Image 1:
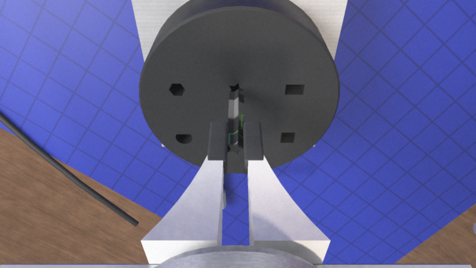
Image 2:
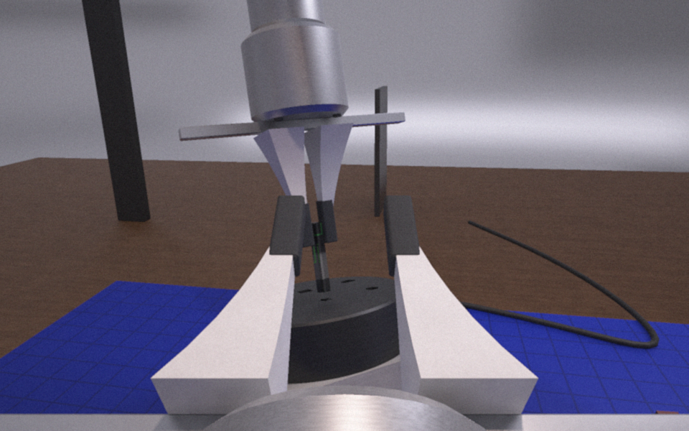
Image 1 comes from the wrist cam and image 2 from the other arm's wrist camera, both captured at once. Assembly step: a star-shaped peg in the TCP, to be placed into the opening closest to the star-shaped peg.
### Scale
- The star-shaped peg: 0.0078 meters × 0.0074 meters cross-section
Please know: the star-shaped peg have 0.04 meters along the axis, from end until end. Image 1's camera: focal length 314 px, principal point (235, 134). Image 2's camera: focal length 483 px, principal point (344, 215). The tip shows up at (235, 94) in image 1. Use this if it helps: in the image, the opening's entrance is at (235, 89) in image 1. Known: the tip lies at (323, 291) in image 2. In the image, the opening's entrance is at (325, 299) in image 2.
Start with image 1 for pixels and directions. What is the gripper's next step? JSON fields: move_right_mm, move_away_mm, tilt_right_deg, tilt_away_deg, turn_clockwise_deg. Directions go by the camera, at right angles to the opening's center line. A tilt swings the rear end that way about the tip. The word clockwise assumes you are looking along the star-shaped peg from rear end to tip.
{"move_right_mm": 0.0, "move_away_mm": 0.0, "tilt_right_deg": 1, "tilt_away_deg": 0, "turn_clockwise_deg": 0}

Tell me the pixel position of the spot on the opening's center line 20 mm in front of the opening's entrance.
(235, 112)

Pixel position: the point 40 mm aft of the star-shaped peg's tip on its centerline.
(234, 148)

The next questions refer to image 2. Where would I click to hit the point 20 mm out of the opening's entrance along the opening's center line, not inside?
(320, 265)

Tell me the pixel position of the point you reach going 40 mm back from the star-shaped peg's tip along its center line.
(315, 223)

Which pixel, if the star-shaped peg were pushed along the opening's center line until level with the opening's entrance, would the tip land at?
(325, 299)

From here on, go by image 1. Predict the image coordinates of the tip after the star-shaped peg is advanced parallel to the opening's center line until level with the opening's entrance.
(235, 89)
